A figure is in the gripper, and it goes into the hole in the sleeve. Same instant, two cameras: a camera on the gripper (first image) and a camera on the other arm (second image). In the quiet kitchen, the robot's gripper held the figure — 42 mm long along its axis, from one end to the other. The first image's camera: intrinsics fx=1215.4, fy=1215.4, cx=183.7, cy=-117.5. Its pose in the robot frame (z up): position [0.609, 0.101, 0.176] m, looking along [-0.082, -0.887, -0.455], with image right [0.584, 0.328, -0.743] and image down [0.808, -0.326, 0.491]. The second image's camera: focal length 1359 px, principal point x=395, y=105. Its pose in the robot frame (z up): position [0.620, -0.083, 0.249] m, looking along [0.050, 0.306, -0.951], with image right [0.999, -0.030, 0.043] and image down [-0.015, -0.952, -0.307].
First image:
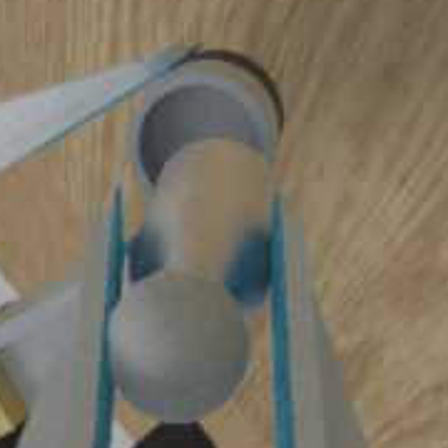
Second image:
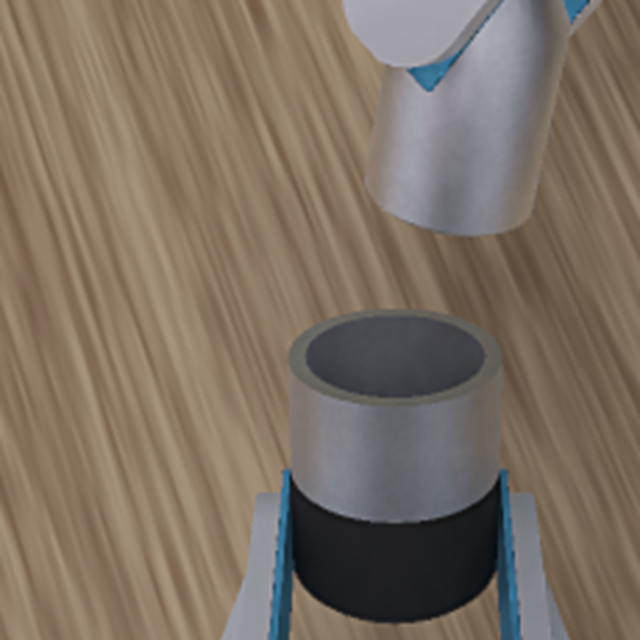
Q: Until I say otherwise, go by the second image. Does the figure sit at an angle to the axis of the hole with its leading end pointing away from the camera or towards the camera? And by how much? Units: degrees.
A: away, 6 deg
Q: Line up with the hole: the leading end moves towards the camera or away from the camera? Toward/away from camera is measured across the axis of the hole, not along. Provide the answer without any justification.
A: towards
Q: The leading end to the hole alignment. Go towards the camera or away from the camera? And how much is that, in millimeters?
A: towards, 3 mm
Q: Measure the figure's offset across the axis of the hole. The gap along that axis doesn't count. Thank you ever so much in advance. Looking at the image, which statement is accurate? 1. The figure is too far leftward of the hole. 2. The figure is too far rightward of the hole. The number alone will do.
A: 2
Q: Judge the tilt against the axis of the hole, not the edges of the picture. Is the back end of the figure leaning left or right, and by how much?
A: Right, 9°
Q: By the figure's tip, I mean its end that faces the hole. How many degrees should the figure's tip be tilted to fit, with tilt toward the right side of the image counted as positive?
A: 9°
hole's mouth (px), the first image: x=198, y=146
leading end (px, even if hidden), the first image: x=219, y=196
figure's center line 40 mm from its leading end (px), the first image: x=167, y=378
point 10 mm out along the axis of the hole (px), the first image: x=188, y=162
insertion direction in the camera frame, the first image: [0.15, -0.01, 0.99]
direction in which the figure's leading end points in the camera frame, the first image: [0.16, -0.20, 0.97]
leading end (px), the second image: x=447, y=197
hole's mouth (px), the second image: x=395, y=353
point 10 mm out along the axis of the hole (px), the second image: x=395, y=260
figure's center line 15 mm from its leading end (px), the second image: x=474, y=55
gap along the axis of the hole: 16 mm
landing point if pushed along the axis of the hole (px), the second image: x=445, y=342
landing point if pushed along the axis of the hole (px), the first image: x=232, y=167
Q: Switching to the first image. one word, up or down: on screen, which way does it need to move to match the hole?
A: up
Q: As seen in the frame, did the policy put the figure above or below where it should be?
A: Below
